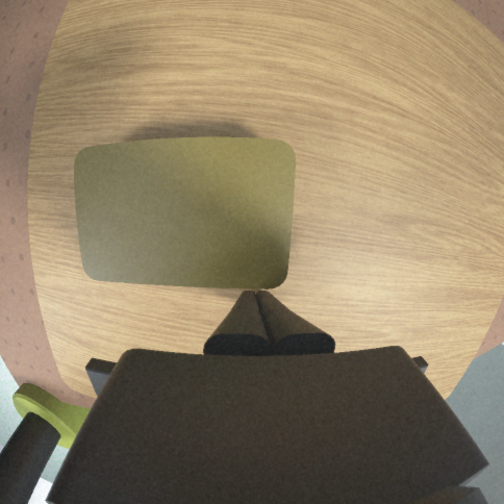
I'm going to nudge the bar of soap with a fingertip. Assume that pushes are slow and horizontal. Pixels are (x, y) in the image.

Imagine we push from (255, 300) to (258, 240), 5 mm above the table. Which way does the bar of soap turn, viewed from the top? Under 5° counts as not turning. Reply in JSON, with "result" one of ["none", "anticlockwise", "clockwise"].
{"result": "anticlockwise"}
